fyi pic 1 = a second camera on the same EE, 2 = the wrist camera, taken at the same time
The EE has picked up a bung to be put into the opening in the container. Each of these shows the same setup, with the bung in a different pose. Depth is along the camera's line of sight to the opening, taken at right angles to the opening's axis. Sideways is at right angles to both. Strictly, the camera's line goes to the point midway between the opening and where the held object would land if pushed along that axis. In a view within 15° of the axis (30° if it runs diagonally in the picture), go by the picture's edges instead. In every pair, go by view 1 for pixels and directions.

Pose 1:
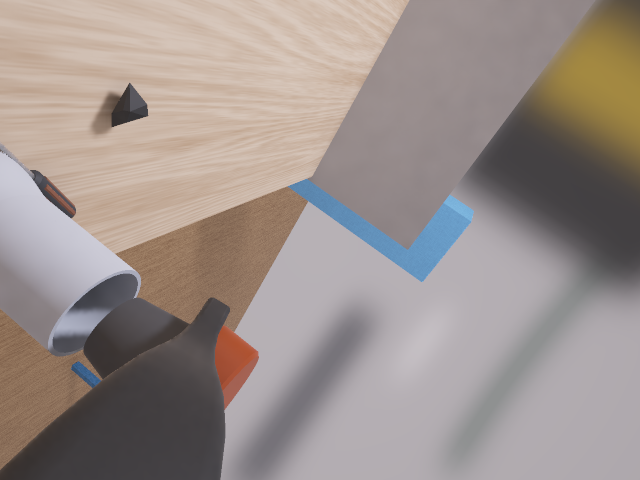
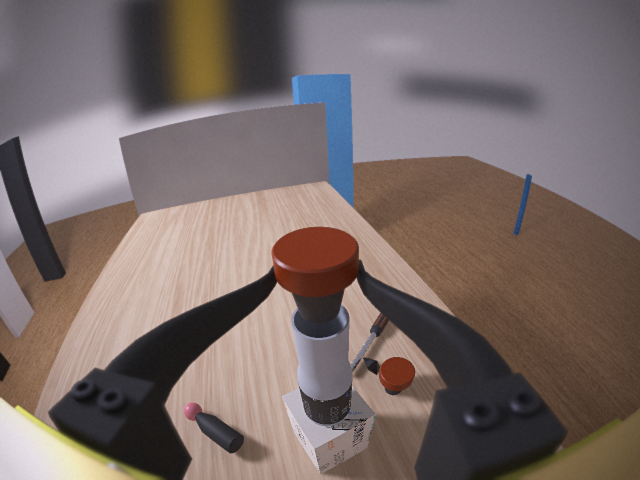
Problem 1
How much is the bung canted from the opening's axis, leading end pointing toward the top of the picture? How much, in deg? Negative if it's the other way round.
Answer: 0
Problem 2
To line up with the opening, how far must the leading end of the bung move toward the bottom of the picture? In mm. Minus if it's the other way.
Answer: 0.0
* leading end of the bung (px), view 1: [115, 327]
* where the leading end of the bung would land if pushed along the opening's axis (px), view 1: [98, 312]

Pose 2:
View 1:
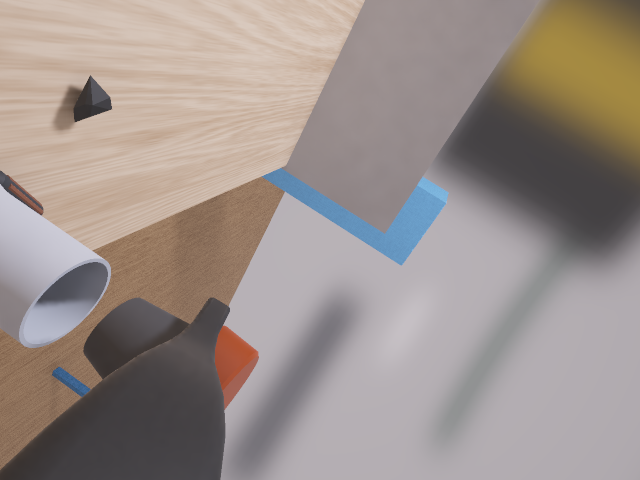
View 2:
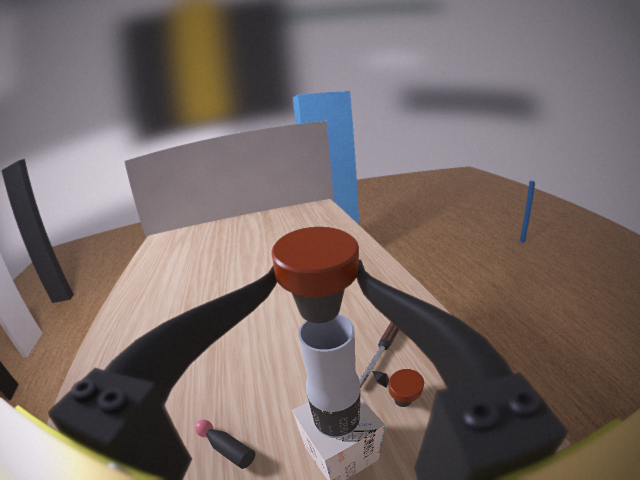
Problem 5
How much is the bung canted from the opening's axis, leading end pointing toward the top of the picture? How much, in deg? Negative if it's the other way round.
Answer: 4
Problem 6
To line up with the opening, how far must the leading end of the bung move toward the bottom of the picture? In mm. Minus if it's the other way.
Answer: 1.9
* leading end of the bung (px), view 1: [115, 327]
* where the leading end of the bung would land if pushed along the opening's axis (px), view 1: [73, 296]
